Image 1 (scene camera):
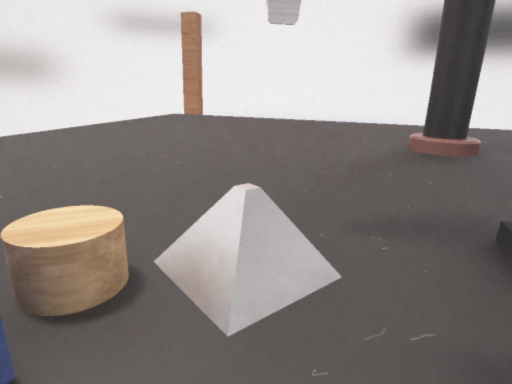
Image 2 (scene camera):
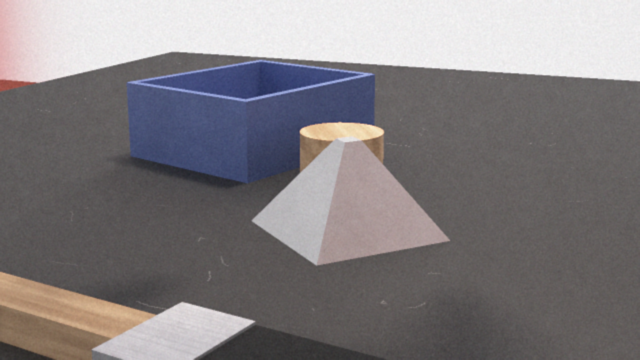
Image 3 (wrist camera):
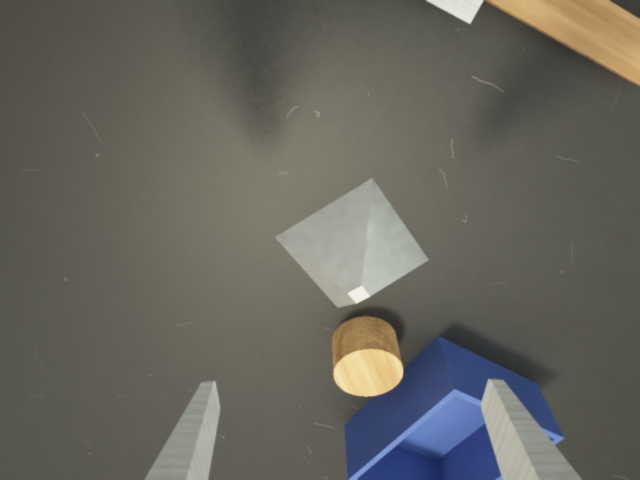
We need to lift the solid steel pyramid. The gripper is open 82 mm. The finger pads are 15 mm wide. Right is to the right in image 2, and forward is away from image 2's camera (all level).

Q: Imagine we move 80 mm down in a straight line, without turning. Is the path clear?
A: Yes
